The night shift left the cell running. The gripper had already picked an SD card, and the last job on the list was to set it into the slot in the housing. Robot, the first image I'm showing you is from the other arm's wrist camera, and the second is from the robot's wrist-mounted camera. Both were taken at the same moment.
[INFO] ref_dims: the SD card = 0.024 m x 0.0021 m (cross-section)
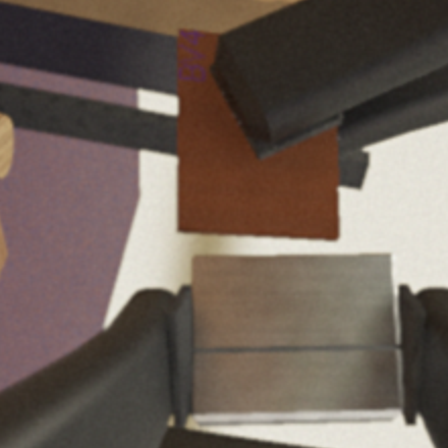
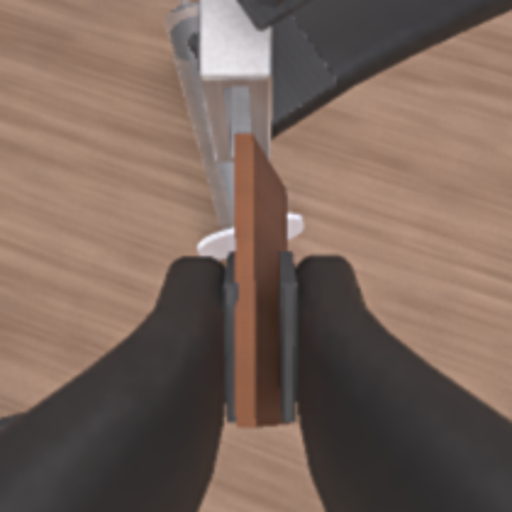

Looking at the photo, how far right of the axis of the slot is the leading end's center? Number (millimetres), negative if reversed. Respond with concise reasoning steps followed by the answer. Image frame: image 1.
Leading end at (260, 235), slot at (292, 261)
Gap along the axis ≈ 3.0 mm
Pushed straight in, it lands at (260, 255)
Its miss has a component of 32.3 px left
Scale that way ≈ 6.82 px/mm
Offset = 32.3 / 6.82 = 4.7 mm
Answer: -4.7
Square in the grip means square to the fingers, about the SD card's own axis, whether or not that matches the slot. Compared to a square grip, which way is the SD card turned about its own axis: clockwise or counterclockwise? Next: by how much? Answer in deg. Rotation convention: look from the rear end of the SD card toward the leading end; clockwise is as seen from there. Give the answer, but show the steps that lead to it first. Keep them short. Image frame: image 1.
Across its leading end, its midline runs from (176, 231) to (339, 240)
Square in the fingers, that would run from (177, 236) to (342, 234)
So it's rolled about 10° counterclockwise
Answer: Counterclockwise, 10°
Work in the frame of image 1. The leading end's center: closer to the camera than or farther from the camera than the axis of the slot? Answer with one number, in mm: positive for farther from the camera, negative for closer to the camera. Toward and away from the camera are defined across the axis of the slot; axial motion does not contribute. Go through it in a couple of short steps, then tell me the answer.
Image 1: leading end at (260, 235), slot at (292, 261)
Image 2: leading end at (263, 163), slot at (239, 126)
Let g be the gap along the axis, d the offset away from image 1's camera, and s the offset to the right in image 1
s ≈ -4.7 mm
In image 1 it looks 3.9 mm out along the axis: 0.94 g - 0.34 d - 0.01 s = 3.9
In image 2 it looks 2.9 mm across the axis (right is positive): -1.0 d - 0.02 s = 2.9
Solving: g = 3.1 mm, d = -2.8 mm
Answer: -2.8
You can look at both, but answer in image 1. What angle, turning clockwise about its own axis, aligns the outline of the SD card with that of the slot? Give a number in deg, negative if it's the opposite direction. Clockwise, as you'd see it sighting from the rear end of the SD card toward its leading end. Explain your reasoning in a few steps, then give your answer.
Across its leading end, its midline runs from (176, 231) to (339, 240)
Matched to the slot, that would run from (177, 236) to (342, 234)
So it's rolled about 10° counterclockwise
Answer: 10
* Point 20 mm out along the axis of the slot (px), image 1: (289, 138)
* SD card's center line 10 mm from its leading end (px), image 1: (258, 172)
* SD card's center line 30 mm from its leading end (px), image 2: (265, 409)
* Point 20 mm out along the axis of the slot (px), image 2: (240, 296)
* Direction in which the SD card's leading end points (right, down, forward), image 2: [-0.01, -1.00, 0.09]
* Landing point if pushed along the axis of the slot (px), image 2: (263, 139)
